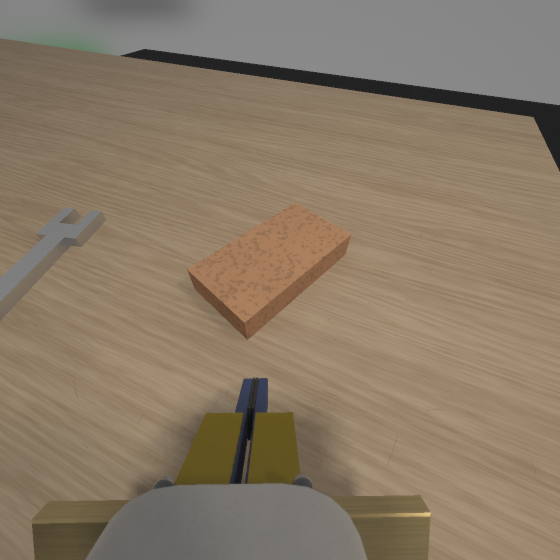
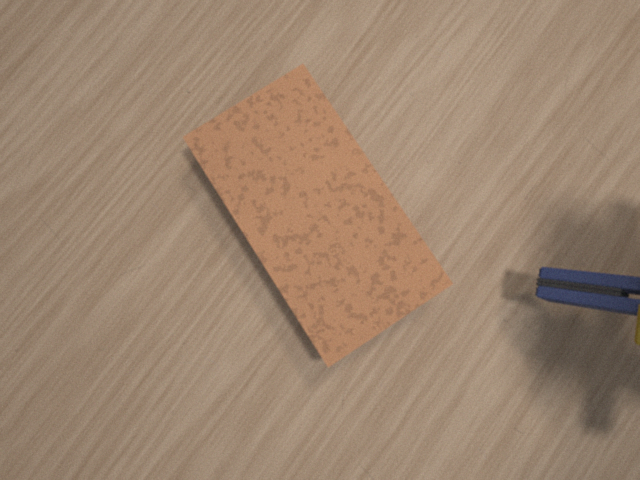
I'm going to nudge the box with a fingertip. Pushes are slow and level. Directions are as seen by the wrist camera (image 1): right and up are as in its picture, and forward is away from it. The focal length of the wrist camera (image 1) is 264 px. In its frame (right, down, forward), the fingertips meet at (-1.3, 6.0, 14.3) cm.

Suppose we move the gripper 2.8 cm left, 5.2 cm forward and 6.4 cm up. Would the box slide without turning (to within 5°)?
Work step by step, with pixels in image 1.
The push goes from (255, 390) to (224, 274).
In image 1, it goes mostly up.
The center of mass is at (274, 261). Projected to the push's height, it's at (274, 255).
The push's line passes left of the center of mass.
Pushing up, left of the center of mass, turns it clockwise.
Answer: No.

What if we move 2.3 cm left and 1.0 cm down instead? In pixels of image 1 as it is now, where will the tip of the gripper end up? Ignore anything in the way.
(213, 409)
